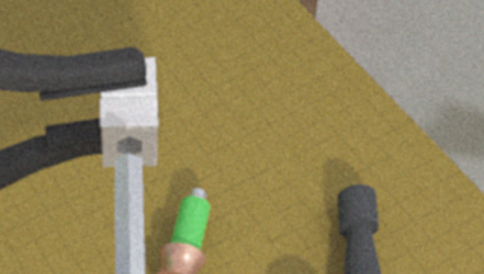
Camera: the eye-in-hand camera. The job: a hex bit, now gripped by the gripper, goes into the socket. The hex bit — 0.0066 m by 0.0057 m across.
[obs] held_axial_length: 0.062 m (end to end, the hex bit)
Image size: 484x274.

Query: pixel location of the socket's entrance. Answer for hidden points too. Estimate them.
[129, 146]

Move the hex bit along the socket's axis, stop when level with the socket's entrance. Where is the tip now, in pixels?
[127, 97]

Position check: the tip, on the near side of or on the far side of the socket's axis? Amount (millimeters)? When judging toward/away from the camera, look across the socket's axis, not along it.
15.6 mm to the near side

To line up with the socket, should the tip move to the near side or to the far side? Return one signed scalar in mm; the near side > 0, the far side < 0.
-15.6

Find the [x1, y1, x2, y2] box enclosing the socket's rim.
[117, 136, 142, 156]

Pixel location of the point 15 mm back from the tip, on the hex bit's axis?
[129, 221]

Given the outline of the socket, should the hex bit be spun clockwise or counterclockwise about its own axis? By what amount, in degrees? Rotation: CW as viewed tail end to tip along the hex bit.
1° counterclockwise

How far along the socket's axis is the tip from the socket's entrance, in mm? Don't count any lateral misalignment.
19.3 mm

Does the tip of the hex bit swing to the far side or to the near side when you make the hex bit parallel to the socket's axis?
Far side

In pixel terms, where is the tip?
[128, 161]
